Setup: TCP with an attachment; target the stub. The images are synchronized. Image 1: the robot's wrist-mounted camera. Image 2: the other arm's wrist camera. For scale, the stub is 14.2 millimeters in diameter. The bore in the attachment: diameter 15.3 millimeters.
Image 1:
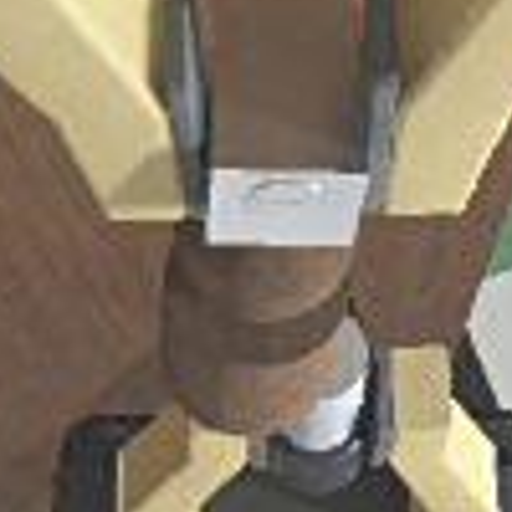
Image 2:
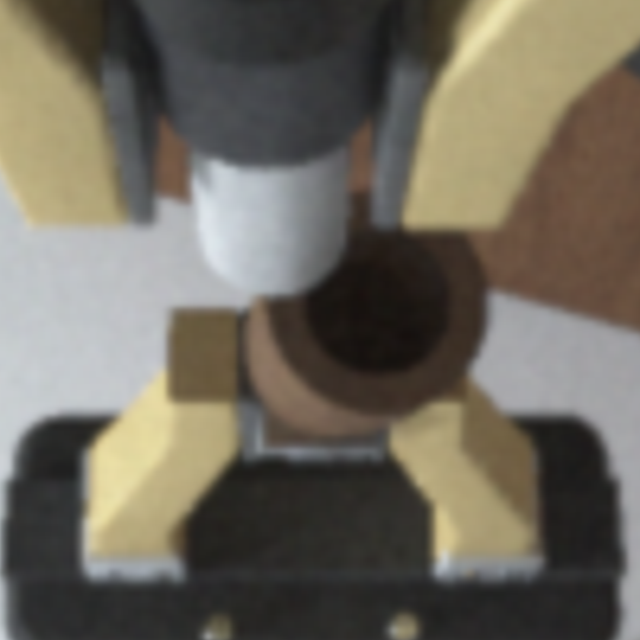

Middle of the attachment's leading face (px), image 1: (245, 359)
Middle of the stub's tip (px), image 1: (319, 352)
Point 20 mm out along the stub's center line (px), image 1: (321, 310)
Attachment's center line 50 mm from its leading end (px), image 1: (277, 150)
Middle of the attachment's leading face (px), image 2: (377, 301)
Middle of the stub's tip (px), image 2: (273, 226)
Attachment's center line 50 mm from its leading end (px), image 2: (320, 363)
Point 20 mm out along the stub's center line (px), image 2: (276, 296)
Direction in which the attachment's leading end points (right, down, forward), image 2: [0.08, -0.23, -0.97]
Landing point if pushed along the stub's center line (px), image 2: (382, 263)
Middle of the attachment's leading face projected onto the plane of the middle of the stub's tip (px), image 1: (248, 379)
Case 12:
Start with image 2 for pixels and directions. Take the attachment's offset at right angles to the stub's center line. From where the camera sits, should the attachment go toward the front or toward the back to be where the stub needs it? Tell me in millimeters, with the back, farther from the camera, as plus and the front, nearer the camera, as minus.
+3 mm
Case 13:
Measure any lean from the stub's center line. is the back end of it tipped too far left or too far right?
left
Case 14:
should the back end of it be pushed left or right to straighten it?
right
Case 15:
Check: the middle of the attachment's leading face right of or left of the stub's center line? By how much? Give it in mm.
Right, 11 mm
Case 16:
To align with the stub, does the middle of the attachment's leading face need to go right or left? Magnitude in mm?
Left, 11 mm
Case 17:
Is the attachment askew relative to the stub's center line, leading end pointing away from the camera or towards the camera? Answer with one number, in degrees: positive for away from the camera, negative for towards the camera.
-9.9
